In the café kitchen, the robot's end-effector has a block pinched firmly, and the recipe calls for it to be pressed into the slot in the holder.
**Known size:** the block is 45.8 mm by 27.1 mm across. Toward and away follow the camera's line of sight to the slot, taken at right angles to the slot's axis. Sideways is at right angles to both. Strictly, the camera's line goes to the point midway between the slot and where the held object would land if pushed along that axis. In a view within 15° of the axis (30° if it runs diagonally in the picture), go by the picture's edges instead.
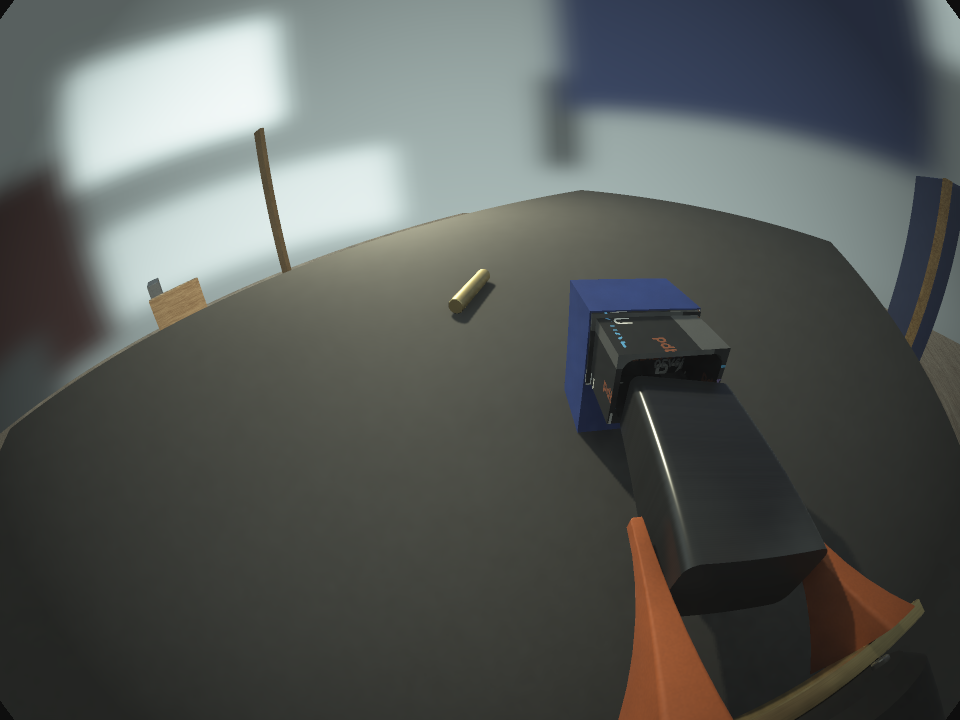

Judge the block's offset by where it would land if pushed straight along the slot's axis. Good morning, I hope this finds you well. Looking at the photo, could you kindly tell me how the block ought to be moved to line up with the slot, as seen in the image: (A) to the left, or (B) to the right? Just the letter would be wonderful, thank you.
B
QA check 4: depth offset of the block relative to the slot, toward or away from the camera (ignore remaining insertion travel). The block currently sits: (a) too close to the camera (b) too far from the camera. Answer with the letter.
b
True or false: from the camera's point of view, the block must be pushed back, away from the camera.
False
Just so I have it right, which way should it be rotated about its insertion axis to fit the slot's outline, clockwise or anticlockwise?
Anticlockwise
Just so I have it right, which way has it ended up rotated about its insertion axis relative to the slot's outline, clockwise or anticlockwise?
Clockwise
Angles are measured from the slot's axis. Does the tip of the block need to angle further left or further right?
Further left
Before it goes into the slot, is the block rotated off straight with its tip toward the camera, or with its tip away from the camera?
It's rotated with its tip away from the camera.
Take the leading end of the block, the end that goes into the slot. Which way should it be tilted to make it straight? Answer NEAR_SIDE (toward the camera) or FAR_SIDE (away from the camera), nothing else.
NEAR_SIDE
